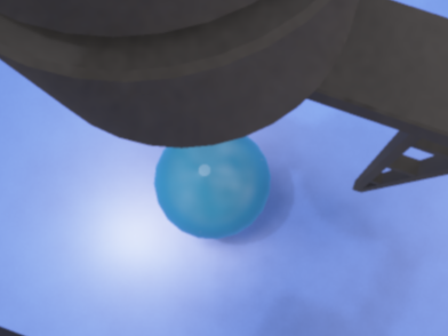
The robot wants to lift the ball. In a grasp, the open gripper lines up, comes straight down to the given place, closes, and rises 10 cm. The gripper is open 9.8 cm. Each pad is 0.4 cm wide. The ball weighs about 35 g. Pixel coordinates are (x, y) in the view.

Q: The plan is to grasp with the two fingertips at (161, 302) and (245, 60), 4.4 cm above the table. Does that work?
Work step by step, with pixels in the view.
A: Way in: clear.
The fingers overlap it by 0.5 cm from their tips.
They meet a corner or a slope.
That's too steep for friction to hold.
Answer: No
